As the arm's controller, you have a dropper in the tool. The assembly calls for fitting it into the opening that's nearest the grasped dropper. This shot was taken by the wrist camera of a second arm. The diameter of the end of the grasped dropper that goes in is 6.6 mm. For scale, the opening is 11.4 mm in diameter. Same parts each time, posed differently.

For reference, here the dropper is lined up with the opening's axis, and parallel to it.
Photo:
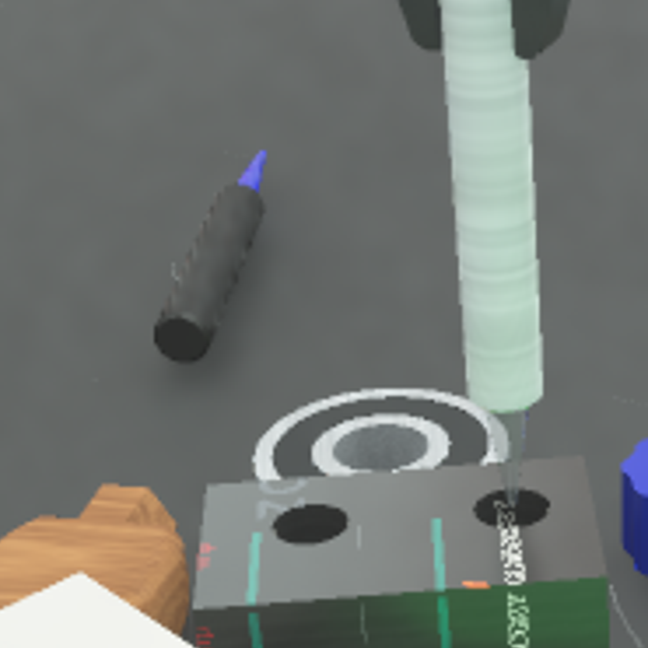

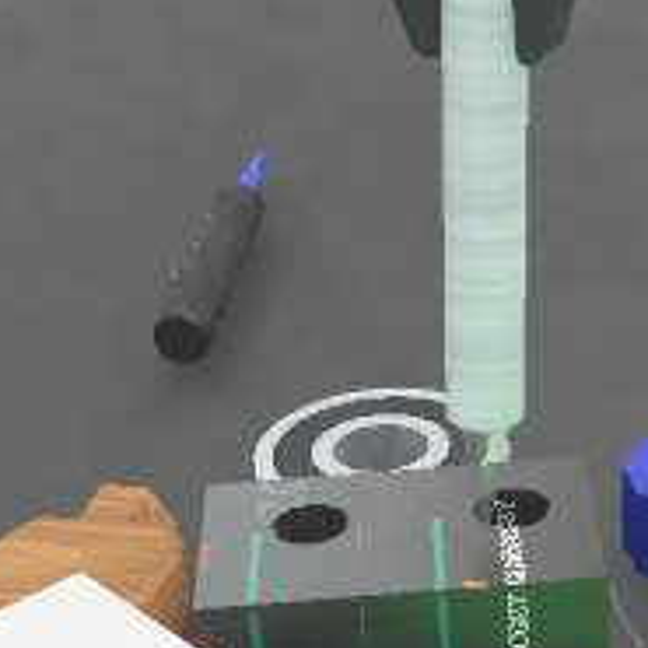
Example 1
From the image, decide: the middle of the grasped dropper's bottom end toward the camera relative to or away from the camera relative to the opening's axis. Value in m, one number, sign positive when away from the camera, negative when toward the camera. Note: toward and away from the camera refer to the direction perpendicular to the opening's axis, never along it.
-0.0090
